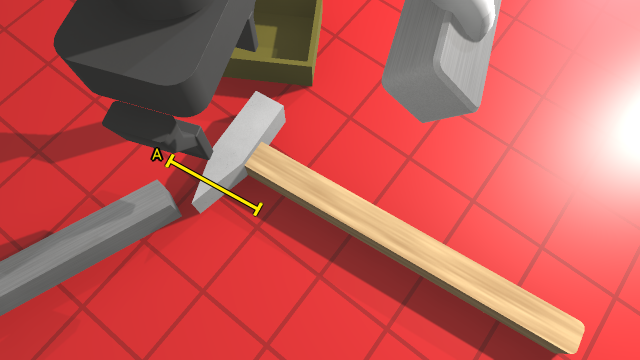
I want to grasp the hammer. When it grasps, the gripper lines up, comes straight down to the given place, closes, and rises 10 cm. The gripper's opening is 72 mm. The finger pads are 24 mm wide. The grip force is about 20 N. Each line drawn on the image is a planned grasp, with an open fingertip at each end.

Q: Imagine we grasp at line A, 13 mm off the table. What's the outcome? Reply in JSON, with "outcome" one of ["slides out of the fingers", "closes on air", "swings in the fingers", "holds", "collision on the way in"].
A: {"outcome": "holds"}
